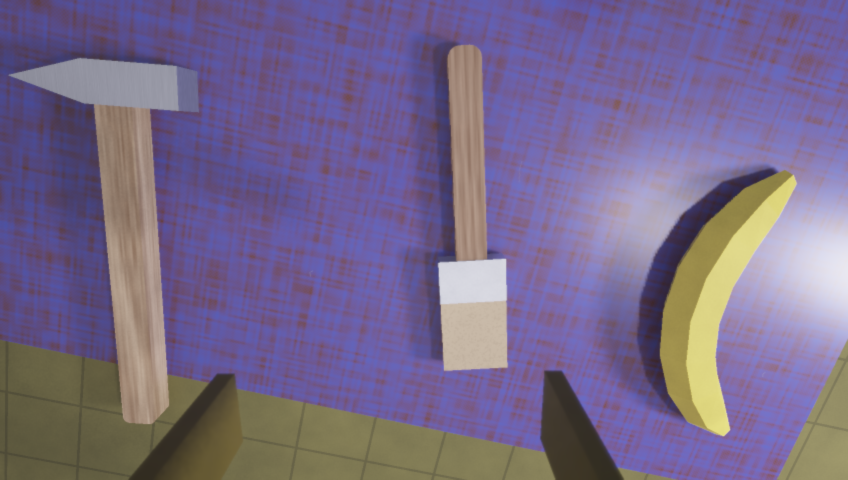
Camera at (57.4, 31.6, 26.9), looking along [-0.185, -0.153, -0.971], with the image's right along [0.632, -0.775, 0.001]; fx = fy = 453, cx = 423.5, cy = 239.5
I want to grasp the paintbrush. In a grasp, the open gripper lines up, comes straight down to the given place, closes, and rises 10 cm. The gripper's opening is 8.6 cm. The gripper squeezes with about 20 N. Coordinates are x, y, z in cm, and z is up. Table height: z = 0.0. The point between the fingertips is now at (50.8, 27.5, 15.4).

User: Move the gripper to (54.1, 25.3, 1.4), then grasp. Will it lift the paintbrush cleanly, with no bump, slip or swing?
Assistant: No.

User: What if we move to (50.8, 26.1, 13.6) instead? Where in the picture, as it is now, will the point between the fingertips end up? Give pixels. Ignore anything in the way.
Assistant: (426, 397)

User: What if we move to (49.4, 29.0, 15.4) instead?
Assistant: (316, 408)

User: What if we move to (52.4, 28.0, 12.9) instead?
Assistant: (413, 319)

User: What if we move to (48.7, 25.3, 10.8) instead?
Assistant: (408, 401)

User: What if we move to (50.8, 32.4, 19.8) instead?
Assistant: (148, 396)

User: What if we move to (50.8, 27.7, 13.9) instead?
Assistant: (389, 373)

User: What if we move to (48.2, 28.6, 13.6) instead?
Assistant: (318, 406)

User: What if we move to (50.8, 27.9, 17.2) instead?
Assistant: (370, 436)
